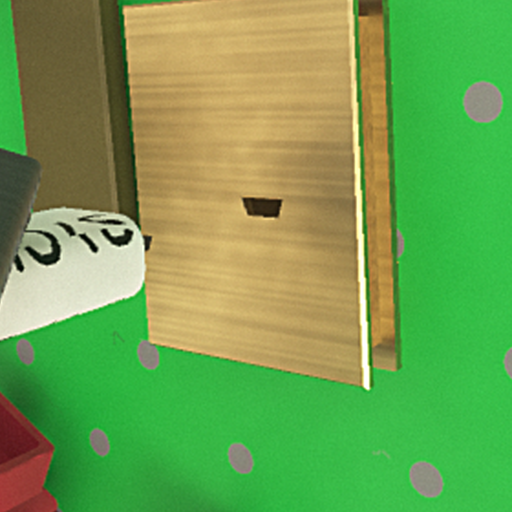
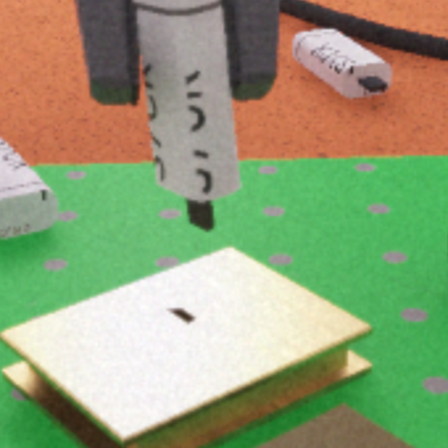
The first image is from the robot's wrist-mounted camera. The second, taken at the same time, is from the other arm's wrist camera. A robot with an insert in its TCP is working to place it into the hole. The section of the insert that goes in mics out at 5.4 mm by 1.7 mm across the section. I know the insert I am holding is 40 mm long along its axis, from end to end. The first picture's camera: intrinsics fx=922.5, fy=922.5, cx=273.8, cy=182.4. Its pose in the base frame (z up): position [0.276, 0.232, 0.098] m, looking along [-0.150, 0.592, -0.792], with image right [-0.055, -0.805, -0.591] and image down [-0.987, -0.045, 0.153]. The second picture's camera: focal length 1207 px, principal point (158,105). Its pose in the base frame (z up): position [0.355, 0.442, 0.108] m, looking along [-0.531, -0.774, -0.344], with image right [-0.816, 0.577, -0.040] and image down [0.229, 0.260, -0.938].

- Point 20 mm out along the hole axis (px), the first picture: (149,240)
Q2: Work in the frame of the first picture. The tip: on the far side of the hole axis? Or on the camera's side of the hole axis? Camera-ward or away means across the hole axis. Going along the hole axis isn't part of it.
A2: Far side
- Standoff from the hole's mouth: 17.4 mm
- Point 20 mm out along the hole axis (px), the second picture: (178,202)
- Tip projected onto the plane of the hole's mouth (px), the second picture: (205,324)
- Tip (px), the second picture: (202,226)
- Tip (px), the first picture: (134,240)
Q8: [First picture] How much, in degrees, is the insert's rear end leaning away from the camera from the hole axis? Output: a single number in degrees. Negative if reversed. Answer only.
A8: -5
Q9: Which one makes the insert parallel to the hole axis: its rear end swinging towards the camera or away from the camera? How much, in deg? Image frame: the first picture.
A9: Away, 5°
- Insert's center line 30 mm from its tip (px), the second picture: (181,39)
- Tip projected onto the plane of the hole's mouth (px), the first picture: (232,213)
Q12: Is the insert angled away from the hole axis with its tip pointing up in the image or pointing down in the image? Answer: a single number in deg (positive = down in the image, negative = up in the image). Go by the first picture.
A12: 1
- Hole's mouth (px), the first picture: (261,207)
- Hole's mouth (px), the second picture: (183,314)
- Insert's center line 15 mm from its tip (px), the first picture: (36,266)
